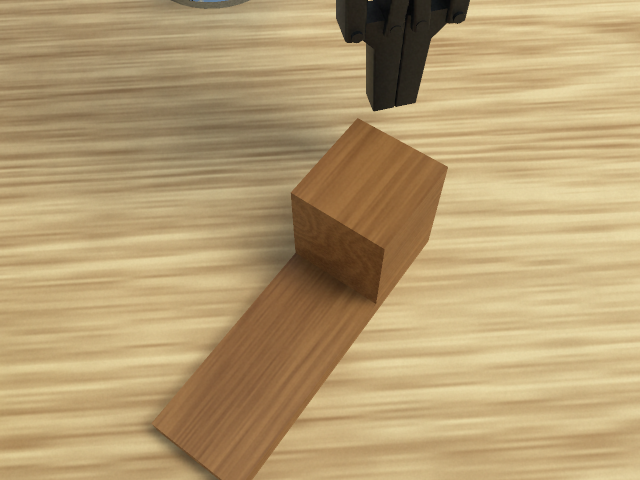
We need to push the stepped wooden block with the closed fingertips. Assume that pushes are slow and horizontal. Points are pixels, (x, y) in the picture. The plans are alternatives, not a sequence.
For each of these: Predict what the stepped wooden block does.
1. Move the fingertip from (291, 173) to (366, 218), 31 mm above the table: It slides, and turns clockwise by about 25° (seen from above).
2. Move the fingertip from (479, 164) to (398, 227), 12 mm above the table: It slides along with almost no turn.
